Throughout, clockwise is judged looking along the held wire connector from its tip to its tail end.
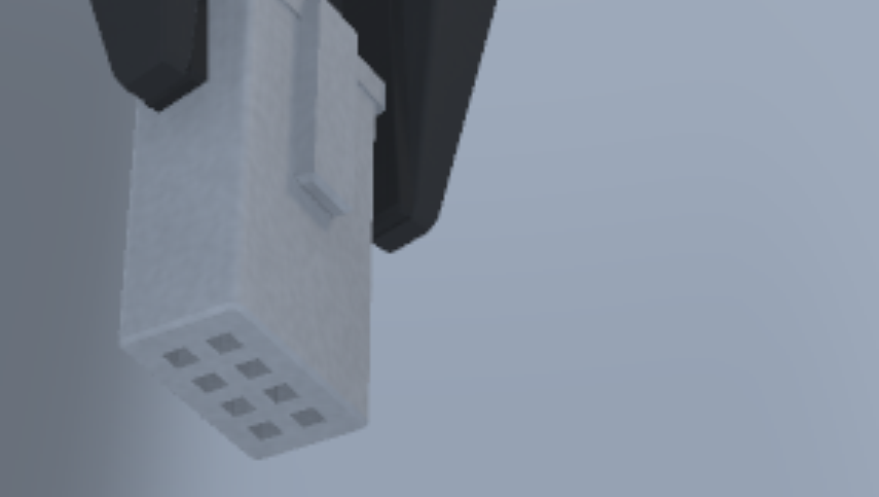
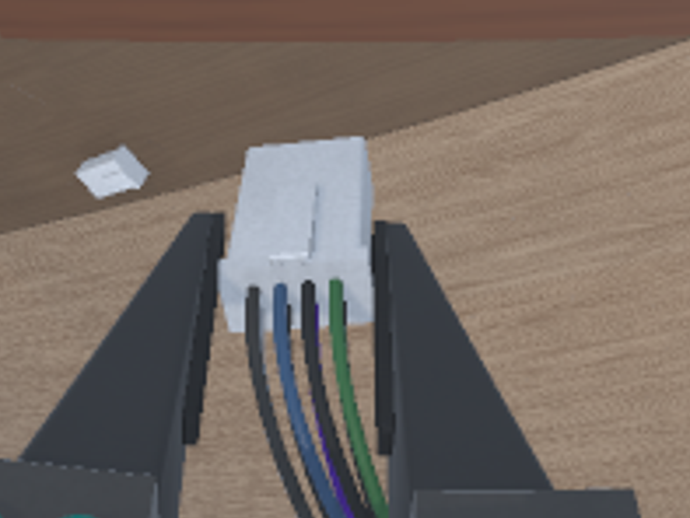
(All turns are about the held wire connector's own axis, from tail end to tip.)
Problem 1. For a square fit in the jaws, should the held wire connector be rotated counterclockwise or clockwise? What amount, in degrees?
Counterclockwise, 12 deg
